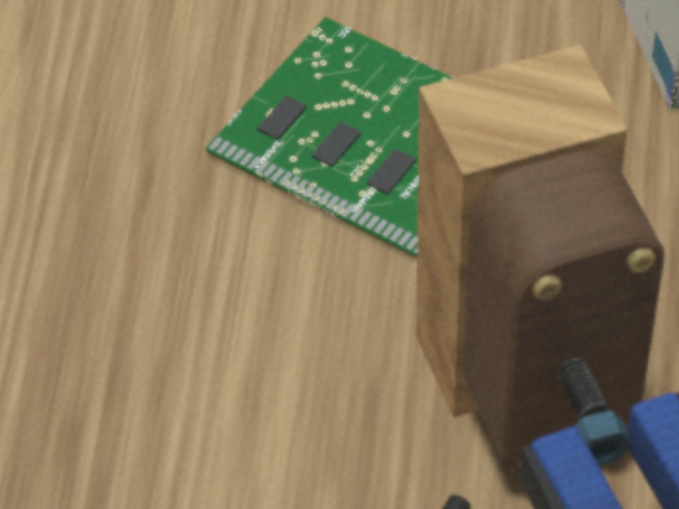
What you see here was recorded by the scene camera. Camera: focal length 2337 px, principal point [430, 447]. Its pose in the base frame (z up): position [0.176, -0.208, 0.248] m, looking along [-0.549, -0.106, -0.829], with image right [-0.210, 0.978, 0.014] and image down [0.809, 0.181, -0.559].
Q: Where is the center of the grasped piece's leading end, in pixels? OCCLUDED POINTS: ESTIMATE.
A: [594, 428]

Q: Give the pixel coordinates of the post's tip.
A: [593, 414]

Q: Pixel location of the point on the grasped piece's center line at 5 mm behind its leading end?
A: [603, 450]

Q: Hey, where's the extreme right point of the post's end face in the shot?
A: [608, 407]

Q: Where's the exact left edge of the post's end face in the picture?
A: [579, 422]

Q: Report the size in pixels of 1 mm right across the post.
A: 5.6

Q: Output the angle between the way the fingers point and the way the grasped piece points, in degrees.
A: 6 deg

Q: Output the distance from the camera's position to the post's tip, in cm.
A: 41.7 cm

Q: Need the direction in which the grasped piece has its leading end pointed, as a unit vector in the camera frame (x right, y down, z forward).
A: [-0.30, -0.79, 0.53]

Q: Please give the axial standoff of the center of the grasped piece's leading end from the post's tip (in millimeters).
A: 3 mm

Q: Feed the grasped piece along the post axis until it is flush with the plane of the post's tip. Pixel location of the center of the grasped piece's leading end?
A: [588, 417]

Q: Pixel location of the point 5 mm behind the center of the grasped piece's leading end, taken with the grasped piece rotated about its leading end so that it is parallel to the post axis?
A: [605, 450]

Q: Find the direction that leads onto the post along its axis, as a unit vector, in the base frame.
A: [-0.84, -0.54, 0.00]

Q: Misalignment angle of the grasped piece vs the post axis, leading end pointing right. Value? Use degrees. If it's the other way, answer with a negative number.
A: 3

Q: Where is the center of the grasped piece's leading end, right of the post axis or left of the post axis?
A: left

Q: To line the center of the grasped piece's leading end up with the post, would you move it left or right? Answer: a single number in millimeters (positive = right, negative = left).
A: 1

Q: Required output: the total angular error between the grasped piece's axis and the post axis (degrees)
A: 3 deg
